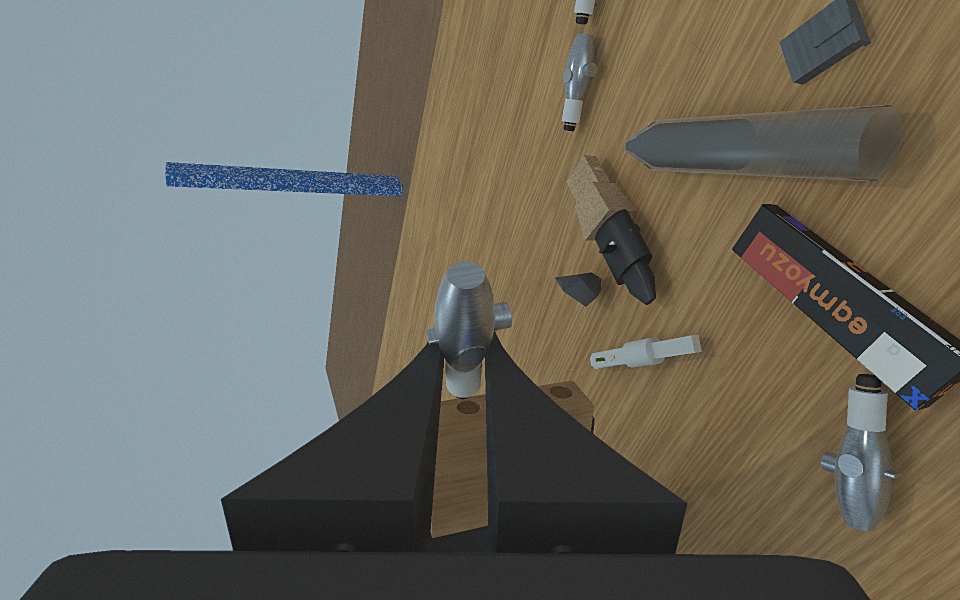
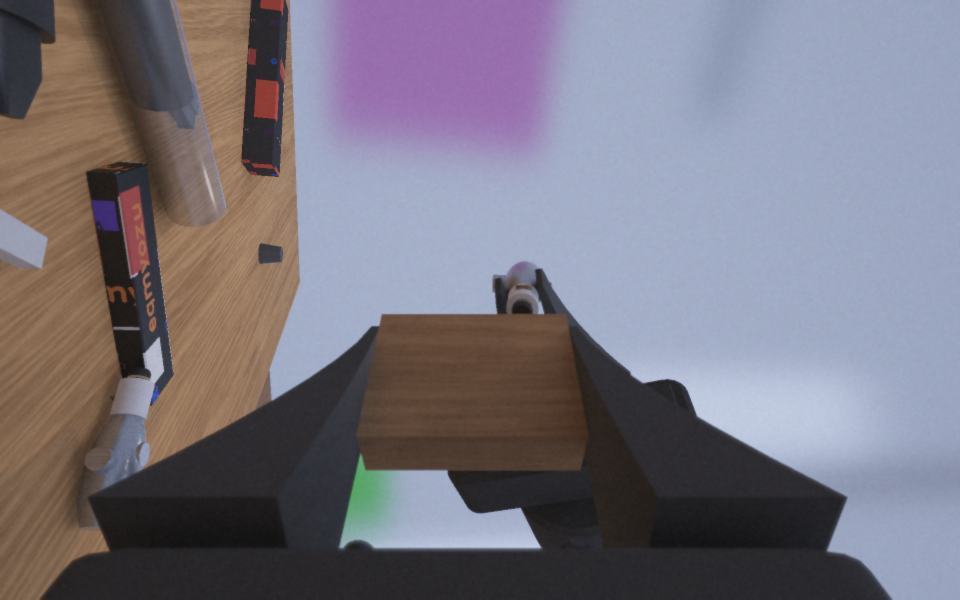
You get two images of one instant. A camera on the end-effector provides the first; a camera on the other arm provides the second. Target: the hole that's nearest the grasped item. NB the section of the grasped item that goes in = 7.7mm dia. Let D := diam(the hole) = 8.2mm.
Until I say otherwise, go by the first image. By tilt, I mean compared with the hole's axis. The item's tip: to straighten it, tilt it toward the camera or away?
Toward, by 24.6°.
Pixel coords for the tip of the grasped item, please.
(463, 391)
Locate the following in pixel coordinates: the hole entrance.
(468, 406)
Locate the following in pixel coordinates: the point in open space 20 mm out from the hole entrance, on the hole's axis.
(469, 357)
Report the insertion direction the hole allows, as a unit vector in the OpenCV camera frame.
[-0.02, 0.91, 0.41]
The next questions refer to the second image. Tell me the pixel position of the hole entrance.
(516, 326)
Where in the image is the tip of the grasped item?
(522, 313)
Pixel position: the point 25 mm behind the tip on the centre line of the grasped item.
(523, 293)
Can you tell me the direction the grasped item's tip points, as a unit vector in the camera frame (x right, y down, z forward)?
[-0.10, 0.29, -0.95]
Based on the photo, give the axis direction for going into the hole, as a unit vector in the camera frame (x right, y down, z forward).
[0.00, 0.66, -0.75]
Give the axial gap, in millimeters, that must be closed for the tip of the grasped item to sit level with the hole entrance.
7 mm
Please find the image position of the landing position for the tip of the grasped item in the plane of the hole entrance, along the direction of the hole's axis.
(523, 327)
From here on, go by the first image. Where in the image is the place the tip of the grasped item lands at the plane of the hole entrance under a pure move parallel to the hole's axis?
(462, 408)
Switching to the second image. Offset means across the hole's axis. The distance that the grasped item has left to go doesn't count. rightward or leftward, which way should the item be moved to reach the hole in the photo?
leftward
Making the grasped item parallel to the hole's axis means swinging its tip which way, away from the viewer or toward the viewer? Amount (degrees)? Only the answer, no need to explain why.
24.4 degrees away
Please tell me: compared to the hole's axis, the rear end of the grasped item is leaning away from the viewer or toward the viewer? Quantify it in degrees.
24.4 degrees away
